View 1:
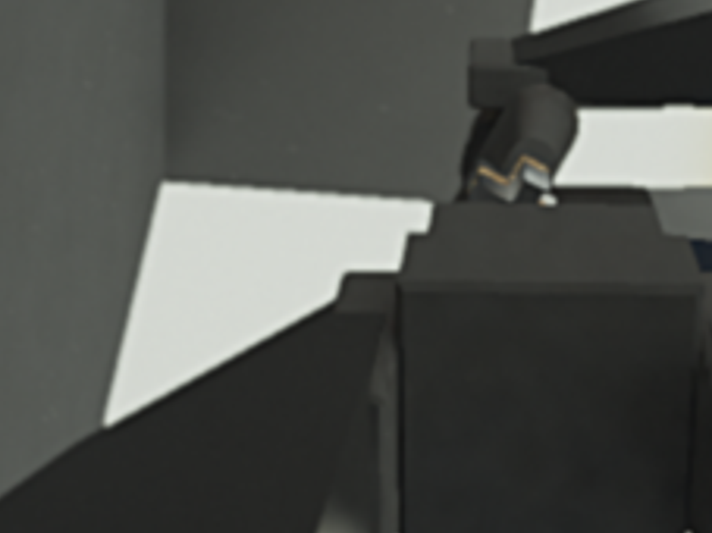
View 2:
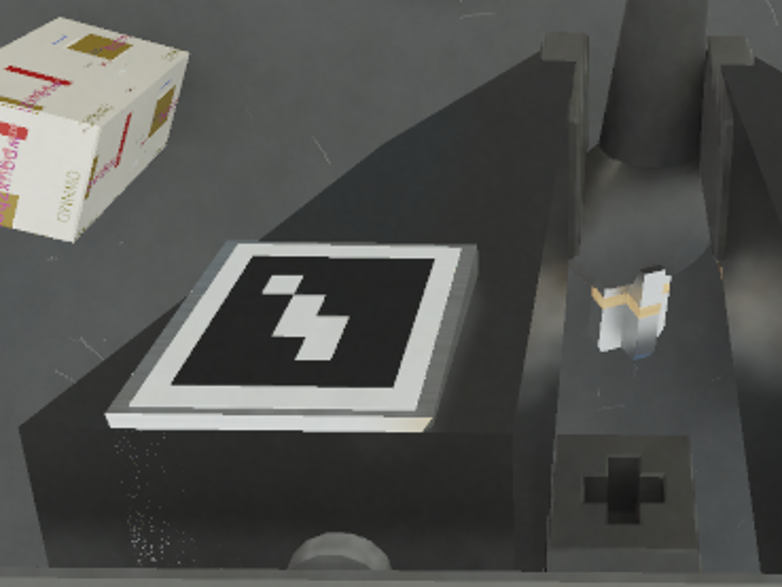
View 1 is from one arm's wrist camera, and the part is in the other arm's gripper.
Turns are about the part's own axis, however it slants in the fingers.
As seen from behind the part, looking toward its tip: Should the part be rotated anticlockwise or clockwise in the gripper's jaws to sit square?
Clockwise
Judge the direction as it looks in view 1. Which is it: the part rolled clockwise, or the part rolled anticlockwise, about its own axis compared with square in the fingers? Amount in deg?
28.7° clockwise
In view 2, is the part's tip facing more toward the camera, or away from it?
Away
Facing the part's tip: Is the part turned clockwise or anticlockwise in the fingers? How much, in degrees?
28.7° clockwise
